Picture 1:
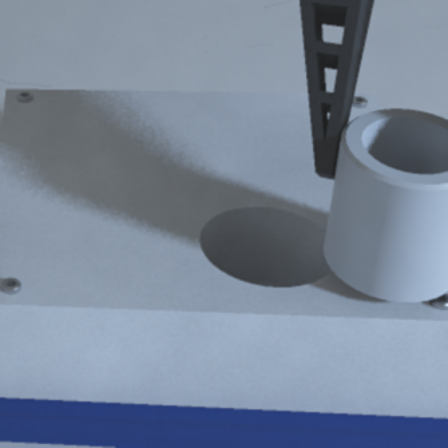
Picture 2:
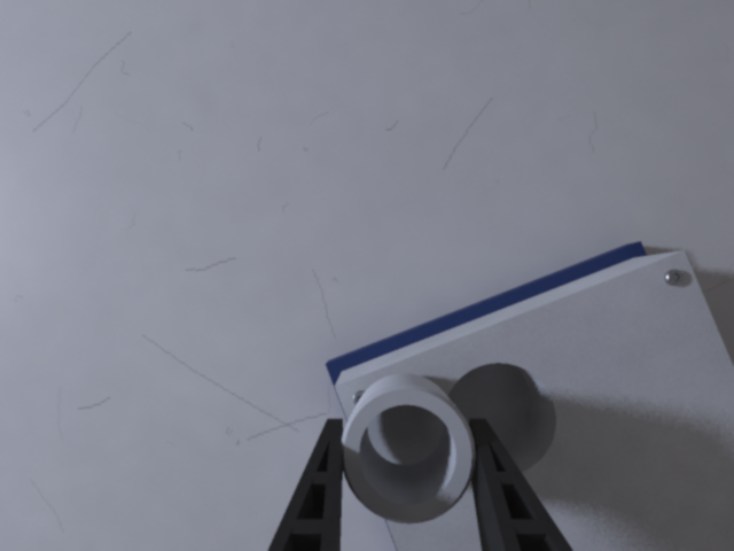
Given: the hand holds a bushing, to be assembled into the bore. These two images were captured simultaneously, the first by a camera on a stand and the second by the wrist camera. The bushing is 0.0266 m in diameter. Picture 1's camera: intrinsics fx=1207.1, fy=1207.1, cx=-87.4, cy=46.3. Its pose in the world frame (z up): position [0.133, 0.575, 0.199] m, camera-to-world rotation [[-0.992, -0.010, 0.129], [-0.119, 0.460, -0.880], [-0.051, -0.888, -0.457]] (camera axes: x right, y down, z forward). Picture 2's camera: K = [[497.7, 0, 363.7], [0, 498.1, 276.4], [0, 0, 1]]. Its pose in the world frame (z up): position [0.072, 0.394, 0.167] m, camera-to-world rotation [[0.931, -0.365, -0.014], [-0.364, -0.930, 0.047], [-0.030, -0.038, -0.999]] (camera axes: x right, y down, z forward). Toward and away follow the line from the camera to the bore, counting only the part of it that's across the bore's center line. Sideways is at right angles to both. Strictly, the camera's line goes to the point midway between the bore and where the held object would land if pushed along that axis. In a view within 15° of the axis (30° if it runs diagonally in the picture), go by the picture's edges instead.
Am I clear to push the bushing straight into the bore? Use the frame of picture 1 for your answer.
Not yet. Swing the bushing's tail end 5 deg to the far side, pivoting on its leading end. Shift the bushing 25 mm left and 2 mm to the far side. Then slide it straight in.
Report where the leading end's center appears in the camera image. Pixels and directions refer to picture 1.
(389, 257)
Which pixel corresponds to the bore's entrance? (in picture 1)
(267, 245)
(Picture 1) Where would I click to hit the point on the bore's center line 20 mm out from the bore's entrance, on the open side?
(275, 168)
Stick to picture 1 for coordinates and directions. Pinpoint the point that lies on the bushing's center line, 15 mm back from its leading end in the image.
(401, 202)
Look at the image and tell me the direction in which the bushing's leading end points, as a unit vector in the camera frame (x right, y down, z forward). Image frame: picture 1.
[0.06, 0.85, 0.53]
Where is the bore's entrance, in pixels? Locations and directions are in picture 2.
(499, 419)
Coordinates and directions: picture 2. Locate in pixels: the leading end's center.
(404, 426)
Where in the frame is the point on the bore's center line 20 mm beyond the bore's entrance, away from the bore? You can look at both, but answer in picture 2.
(521, 441)
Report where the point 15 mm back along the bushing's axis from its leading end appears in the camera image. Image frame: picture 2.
(405, 438)
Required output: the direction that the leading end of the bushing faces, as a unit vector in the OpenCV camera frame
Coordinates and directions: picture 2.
[0.06, 0.11, 0.99]
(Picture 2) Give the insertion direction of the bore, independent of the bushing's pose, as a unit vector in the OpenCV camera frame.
[0.03, 0.04, 1.00]
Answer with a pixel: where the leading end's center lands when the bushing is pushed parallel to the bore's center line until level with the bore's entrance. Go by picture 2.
(403, 422)
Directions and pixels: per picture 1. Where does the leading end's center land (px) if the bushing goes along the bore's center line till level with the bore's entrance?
(387, 271)
